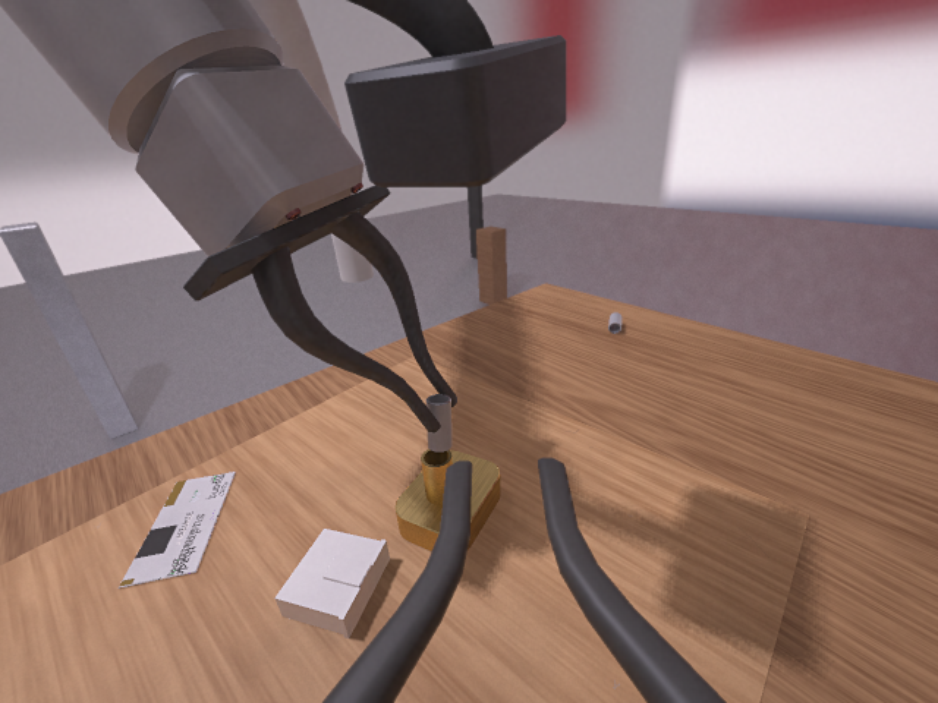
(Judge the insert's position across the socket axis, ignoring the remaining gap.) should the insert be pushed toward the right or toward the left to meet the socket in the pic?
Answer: toward the left
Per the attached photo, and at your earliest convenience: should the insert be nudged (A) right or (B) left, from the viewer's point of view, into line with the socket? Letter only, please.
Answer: B
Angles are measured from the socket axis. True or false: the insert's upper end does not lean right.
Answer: false
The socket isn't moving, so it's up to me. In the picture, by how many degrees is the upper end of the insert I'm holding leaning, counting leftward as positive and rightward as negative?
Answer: -4.0°
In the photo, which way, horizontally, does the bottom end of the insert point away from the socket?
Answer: Left
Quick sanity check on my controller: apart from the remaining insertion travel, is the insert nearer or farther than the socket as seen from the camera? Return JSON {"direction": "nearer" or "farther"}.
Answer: {"direction": "farther"}
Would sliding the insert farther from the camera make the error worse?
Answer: Yes
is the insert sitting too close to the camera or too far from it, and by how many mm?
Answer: too far from the camera, 3.1 mm
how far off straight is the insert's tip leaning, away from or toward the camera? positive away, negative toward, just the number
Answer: -6.3°
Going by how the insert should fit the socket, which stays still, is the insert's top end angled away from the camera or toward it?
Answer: The top end is angled 6.3 degrees away from the camera.
